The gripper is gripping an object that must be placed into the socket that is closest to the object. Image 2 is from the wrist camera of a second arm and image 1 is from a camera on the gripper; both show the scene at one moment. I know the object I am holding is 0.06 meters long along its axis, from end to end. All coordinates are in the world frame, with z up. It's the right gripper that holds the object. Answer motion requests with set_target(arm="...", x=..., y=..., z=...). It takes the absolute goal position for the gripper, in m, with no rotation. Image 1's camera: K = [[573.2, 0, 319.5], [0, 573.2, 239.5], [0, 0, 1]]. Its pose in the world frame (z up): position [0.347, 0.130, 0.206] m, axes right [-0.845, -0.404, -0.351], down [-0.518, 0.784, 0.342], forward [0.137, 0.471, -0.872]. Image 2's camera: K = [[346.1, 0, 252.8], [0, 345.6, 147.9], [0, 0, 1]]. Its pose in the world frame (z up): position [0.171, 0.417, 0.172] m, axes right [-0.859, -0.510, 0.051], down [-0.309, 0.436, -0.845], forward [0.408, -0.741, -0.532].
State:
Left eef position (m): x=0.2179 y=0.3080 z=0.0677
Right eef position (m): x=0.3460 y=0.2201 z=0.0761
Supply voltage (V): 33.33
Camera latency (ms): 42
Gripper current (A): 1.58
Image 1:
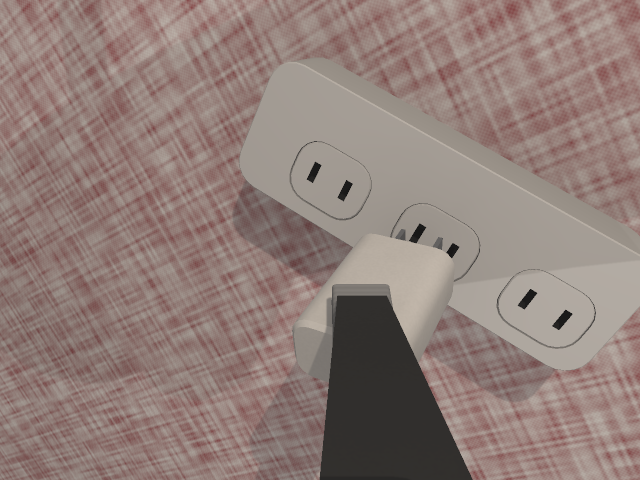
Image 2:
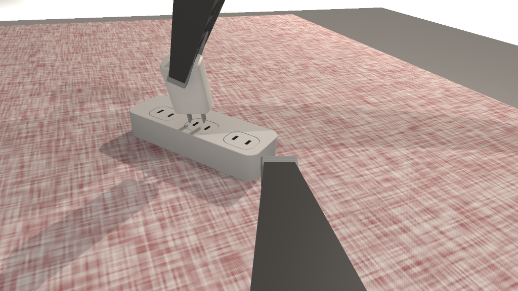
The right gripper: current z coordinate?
0.0761 m
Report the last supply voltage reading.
33.33 V
